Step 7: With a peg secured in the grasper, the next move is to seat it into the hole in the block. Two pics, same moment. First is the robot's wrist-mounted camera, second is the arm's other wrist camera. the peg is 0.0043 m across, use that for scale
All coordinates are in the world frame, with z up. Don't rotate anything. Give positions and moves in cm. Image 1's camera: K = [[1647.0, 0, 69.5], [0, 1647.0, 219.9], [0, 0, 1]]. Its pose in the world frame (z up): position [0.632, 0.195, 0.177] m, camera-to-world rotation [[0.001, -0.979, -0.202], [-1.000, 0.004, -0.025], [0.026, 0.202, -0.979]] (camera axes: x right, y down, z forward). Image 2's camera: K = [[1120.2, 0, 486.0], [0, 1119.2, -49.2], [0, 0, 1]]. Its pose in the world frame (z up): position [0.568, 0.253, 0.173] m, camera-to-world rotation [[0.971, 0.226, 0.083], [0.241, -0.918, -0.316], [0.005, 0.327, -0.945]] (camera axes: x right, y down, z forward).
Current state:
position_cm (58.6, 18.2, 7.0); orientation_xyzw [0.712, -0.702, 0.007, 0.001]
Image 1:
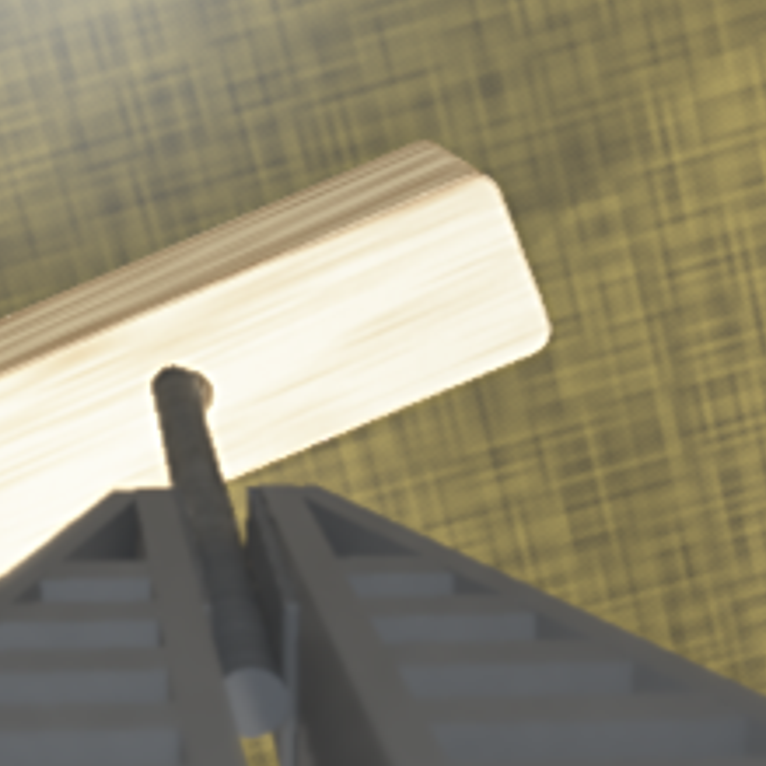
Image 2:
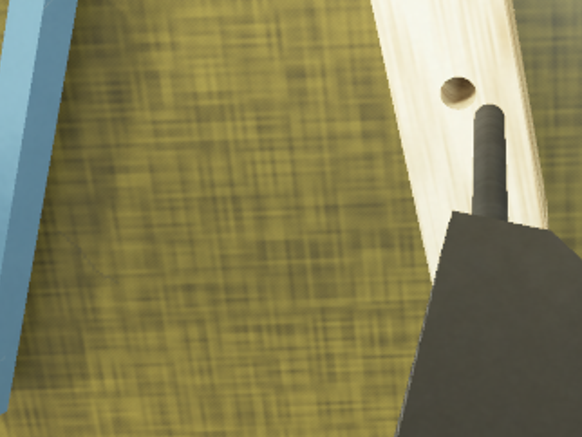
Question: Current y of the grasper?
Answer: 18.2 cm

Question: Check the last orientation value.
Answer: [0.712, -0.702, 0.007, 0.001]
